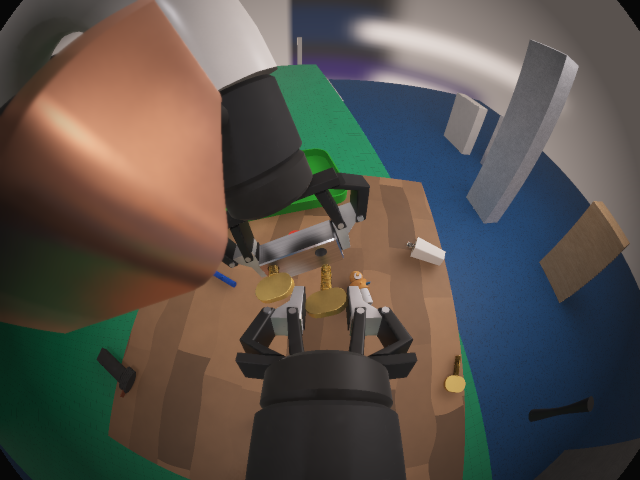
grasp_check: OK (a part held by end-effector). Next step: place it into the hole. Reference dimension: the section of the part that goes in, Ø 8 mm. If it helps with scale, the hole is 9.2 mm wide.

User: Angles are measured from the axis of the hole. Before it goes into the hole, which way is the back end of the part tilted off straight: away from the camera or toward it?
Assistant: The back end is tilted 13° toward the camera.
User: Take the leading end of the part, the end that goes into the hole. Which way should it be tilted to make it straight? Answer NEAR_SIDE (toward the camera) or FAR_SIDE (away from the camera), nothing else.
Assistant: NEAR_SIDE
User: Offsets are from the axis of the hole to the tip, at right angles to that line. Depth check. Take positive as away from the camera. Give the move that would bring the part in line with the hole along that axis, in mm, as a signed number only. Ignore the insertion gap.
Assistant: -17
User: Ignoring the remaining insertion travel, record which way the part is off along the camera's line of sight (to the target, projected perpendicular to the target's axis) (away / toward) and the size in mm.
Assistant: Away, 17 mm
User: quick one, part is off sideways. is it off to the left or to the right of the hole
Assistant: to the right
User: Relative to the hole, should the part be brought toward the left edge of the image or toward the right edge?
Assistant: It should be brought toward the left edge.
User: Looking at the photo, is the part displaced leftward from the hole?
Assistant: No
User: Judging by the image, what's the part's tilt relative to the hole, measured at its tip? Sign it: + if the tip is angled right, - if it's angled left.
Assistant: 8°
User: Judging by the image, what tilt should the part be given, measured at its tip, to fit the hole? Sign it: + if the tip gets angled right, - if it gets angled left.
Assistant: -8°
